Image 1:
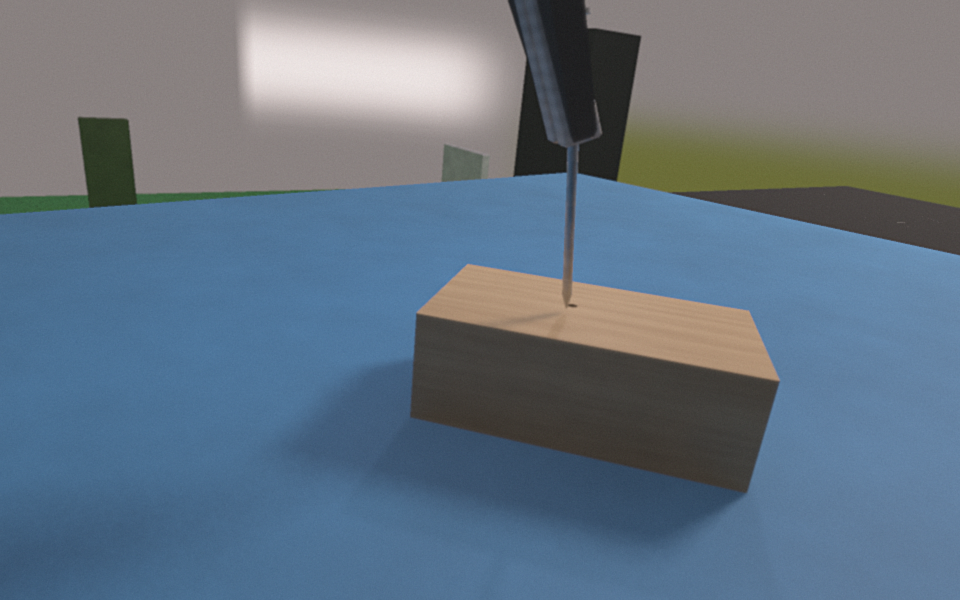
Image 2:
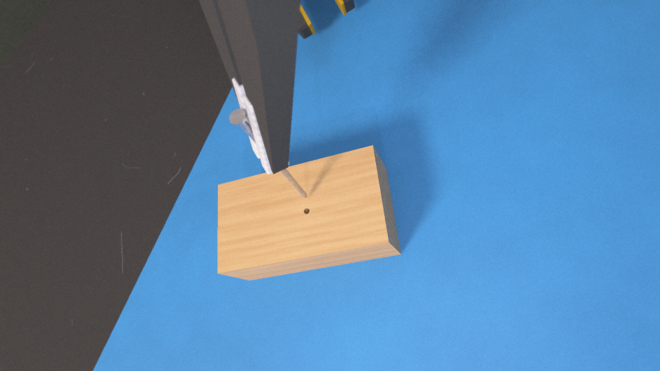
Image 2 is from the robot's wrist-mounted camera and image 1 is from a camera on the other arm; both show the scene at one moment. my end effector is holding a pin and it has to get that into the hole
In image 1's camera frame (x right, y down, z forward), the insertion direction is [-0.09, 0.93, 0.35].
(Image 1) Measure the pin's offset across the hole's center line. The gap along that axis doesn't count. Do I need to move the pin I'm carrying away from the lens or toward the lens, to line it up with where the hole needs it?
I need to move it away from the lens.
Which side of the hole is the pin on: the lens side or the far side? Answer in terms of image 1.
the lens side
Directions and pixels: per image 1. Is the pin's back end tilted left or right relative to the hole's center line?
left
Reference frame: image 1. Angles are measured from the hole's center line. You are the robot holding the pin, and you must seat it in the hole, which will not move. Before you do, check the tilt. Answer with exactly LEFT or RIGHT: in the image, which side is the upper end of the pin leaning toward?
LEFT
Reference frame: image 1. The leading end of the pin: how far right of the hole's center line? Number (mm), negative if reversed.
-1
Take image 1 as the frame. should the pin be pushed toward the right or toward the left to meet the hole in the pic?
toward the right
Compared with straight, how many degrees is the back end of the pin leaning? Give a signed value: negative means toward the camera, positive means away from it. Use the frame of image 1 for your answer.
-2°
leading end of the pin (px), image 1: [566, 308]
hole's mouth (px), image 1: [572, 305]
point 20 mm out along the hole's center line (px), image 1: [584, 227]
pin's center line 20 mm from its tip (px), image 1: [569, 226]
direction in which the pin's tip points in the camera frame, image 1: [0.01, 0.93, 0.36]
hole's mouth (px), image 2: [306, 211]
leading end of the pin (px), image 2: [306, 197]
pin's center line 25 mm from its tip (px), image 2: [286, 174]
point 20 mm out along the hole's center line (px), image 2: [286, 196]
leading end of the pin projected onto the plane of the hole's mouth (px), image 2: [307, 198]
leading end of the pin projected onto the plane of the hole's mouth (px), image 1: [565, 312]
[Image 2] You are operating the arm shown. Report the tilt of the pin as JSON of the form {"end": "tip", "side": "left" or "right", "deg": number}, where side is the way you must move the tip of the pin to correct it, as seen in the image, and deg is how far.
{"end": "tip", "side": "right", "deg": 5}
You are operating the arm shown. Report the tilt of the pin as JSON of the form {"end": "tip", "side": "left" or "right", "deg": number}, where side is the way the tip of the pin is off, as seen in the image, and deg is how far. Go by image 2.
{"end": "tip", "side": "left", "deg": 5}
